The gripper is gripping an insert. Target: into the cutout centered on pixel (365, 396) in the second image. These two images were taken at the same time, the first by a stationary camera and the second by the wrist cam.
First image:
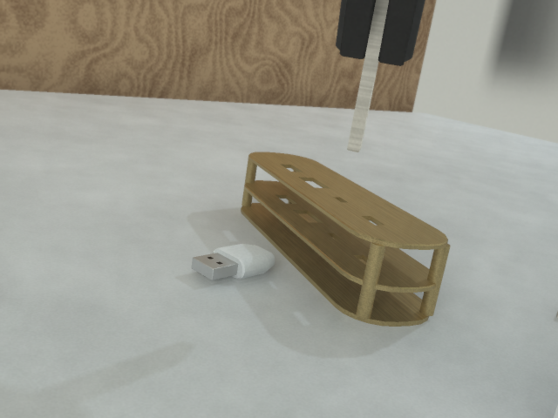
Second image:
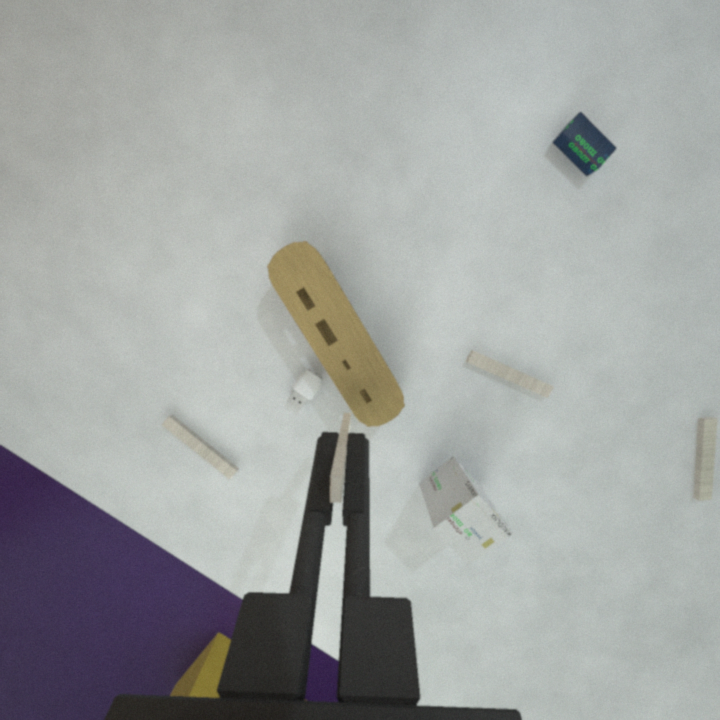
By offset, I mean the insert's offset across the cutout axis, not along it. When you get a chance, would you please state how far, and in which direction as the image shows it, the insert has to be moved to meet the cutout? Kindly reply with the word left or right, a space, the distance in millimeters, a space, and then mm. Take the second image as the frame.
right 10.6 mm

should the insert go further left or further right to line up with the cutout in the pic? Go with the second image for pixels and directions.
further right

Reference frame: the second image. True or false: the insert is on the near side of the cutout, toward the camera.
False

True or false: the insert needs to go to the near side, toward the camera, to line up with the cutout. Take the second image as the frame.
True

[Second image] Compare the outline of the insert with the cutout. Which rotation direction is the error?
Clockwise
